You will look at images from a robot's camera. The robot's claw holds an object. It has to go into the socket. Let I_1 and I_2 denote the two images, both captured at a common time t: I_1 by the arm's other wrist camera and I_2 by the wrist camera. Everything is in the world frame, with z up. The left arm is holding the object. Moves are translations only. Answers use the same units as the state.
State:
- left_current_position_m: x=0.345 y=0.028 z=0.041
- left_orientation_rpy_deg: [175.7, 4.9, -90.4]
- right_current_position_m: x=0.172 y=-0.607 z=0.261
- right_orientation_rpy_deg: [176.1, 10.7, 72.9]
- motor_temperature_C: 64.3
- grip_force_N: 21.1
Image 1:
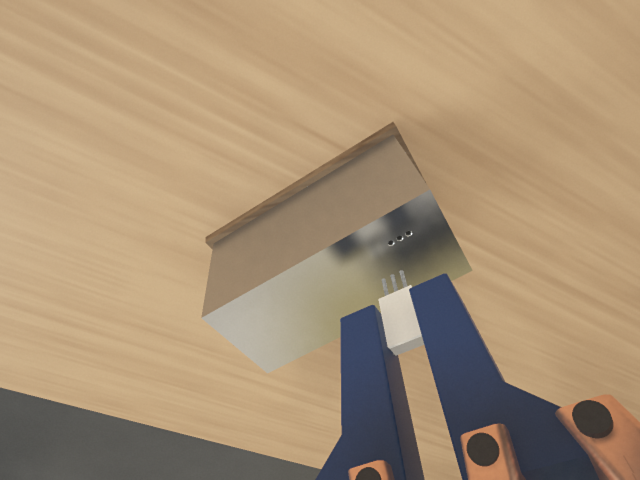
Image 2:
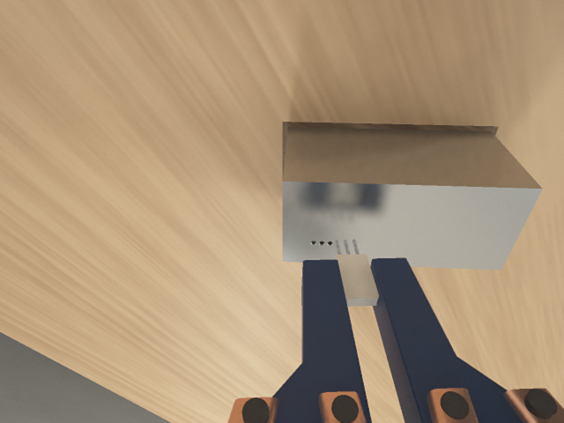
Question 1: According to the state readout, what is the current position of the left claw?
x=0.345 y=0.028 z=0.041
